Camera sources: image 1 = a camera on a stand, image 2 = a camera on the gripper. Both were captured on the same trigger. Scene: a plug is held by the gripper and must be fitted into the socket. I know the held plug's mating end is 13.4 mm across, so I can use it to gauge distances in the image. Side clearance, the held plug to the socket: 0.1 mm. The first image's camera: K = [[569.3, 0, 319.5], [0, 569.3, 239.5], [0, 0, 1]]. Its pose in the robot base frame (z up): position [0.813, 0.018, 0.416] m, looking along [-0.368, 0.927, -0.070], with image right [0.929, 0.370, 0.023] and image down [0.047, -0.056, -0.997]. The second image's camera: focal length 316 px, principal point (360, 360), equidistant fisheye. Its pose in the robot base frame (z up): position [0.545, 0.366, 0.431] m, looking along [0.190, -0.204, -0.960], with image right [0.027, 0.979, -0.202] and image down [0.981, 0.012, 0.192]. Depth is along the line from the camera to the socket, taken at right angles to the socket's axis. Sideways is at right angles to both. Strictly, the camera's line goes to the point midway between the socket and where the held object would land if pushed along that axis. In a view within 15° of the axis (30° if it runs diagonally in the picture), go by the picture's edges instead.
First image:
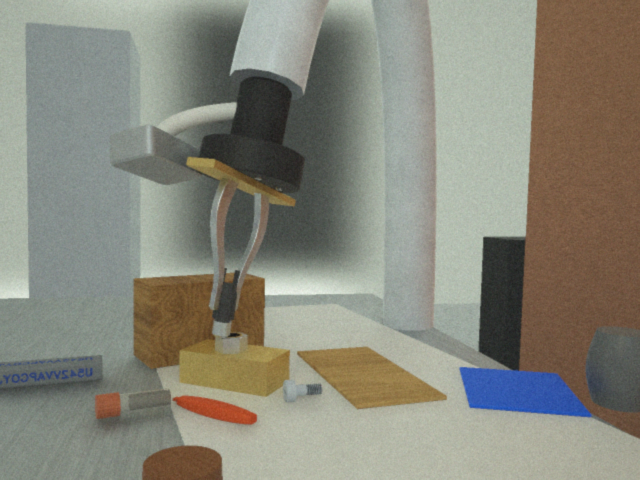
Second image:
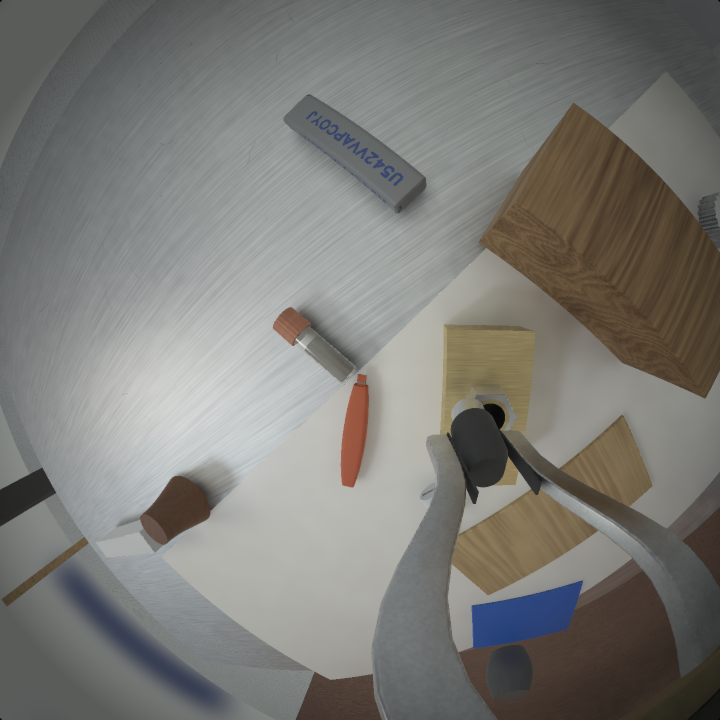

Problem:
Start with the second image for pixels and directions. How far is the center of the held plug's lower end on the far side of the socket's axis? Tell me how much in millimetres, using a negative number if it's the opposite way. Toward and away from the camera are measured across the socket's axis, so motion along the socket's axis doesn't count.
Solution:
-7.6
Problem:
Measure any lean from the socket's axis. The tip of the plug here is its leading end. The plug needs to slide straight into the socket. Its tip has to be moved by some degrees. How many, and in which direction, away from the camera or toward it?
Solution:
7 degrees, away from the camera.
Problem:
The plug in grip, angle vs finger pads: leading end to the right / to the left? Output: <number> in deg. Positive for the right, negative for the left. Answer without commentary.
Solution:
9
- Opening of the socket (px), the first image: (231, 335)
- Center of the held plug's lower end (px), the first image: (220, 336)
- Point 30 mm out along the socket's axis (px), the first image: (231, 296)
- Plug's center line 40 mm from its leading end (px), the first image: (227, 284)
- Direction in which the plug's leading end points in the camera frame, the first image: [-0.14, 0.99, 0.07]
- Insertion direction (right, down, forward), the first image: [-0.02, 1.00, 0.07]
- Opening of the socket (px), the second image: (489, 419)
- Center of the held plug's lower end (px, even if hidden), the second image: (467, 411)
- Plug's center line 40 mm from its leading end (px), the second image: (486, 472)
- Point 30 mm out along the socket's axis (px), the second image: (505, 453)
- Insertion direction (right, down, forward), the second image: [0.20, -0.19, 0.96]
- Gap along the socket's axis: 0.7 mm
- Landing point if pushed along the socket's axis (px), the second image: (467, 410)
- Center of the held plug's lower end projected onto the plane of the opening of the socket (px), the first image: (220, 337)
